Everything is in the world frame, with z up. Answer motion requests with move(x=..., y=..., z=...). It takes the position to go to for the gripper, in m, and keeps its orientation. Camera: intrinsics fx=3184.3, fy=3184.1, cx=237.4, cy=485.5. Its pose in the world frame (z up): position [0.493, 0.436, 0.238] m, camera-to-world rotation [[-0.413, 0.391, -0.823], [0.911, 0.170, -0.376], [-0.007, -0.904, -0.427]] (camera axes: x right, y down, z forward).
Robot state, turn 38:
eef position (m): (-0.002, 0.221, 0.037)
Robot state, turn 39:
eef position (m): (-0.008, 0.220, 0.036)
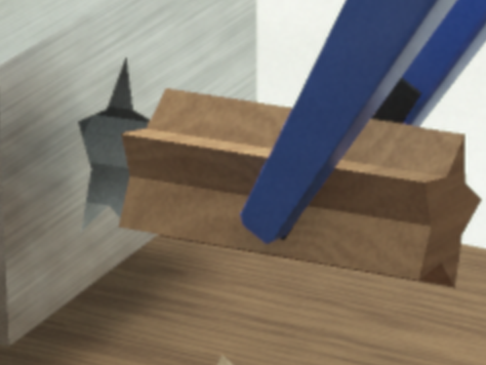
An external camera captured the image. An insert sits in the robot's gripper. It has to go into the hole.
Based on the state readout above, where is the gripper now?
(-0.008, 0.220, 0.036)

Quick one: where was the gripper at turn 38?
(-0.002, 0.221, 0.037)
